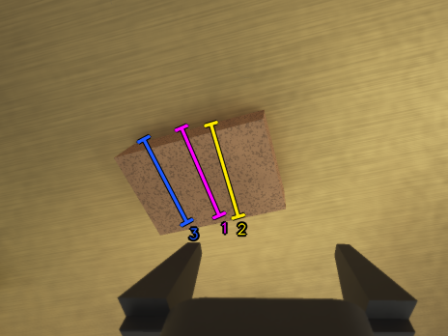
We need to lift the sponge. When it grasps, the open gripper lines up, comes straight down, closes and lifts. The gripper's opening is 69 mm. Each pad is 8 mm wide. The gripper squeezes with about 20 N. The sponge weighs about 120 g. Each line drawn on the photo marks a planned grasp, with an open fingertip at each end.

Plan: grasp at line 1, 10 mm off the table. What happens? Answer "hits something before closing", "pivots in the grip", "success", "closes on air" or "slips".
success
